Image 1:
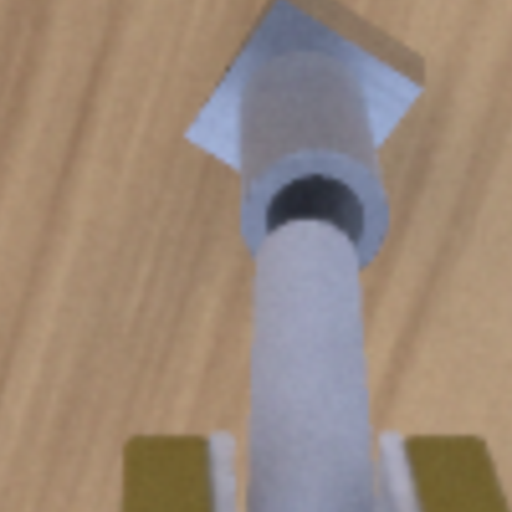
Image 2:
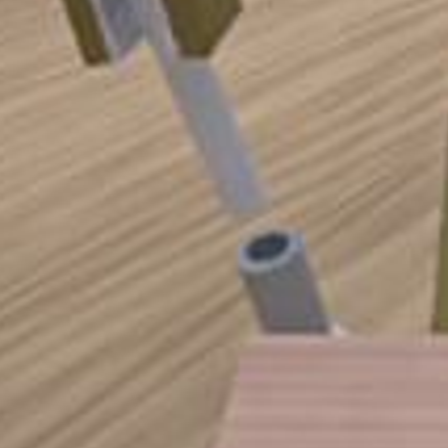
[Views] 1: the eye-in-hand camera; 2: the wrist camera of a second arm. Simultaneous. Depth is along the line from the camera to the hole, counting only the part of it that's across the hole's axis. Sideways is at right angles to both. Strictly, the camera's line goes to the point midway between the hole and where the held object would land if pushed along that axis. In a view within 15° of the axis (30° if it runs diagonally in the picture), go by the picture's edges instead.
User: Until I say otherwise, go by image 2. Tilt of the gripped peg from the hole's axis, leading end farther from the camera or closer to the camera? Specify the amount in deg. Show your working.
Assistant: Leading end at (246, 203)
30 mm back along its center line: (191, 77)
If it were straight, that would be at (198, 72)
The difference has a component of 2.0 px closer to the camera
At about 2.52 px/mm, that's 2.0 / 2.52 = 0.8 mm
Its tail end leans asin(0.8 / 30) = 2° that way, so its leading end points farther from the camera
Answer: 2 degrees farther
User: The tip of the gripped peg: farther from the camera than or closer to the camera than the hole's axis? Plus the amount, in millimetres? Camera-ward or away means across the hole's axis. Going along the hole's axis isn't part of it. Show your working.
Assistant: Image 2: leading end at (246, 203), hole at (267, 247)
Image 1: leading end at (306, 266), hole at (314, 221)
Let g be the gap along the axis, d the offset away from image 2's camera, and s the offset to the right in image 2
s ≈ -0.8 mm
In image 2 it looks 9.3 mm out along the axis: 0.82 g + 0.58 d = 9.3
In image 1 it looks 3.7 mm out along the axis: 0.4 g - 0.86 d - 0.32 s = 3.7
Solving: g = 10.7 mm, d = 1.0 mm
Answer: 1.0 mm farther
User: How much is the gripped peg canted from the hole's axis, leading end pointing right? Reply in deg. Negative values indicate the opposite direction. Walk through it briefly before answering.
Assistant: Leading end at (246, 203)
30 mm back along its center line: (191, 77)
If it were straight, that would be at (198, 72)
The difference has a component of 8.6 px left
At about 5.71 px/mm, that's 8.6 / 5.71 = 1.5 mm
Its tail end leans asin(1.5 / 30) = 3° that way, so its leading end points right
Answer: 3
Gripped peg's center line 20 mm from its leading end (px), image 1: (308, 388)
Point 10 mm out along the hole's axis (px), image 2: (252, 207)
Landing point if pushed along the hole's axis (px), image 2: (262, 246)
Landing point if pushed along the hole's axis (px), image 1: (301, 216)
